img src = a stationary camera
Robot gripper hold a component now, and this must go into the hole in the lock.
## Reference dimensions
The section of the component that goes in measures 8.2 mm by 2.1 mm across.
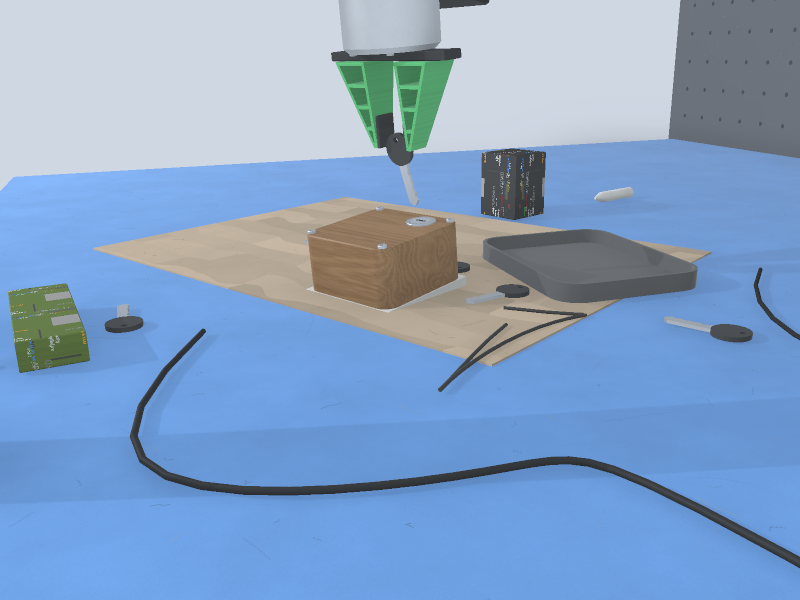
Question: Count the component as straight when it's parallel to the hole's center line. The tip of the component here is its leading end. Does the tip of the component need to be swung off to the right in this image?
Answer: No.
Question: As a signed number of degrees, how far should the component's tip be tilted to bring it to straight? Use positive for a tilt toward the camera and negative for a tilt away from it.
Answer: -5°
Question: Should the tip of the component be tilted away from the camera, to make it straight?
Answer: Yes
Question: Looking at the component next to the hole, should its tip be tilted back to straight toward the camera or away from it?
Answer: Its tip should be tilted back away from the camera.
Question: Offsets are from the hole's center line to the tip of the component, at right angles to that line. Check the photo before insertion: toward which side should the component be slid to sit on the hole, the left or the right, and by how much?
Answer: The right, 2.8 mm
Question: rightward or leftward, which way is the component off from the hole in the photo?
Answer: leftward
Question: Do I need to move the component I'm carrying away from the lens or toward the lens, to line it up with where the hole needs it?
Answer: I need to move it toward the lens.
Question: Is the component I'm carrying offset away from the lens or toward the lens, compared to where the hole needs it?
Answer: It's offset away from the lens.
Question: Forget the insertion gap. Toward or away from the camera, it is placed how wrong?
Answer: Too far away from the camera
